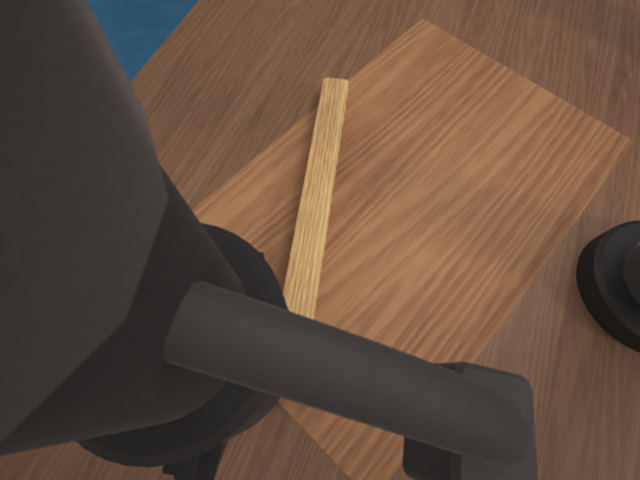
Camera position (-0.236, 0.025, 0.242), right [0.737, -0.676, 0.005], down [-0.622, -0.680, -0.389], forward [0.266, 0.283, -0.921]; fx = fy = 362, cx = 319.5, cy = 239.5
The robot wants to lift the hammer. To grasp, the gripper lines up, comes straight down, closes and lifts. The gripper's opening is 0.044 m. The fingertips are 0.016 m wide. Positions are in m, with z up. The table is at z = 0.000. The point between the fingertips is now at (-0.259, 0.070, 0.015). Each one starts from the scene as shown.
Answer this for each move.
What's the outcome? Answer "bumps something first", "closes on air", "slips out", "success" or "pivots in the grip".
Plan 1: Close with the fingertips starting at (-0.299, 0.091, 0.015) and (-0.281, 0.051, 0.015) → closes on air
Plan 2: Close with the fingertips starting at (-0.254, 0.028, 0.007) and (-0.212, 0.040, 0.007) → success
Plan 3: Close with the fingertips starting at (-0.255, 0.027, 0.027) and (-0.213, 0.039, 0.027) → closes on air
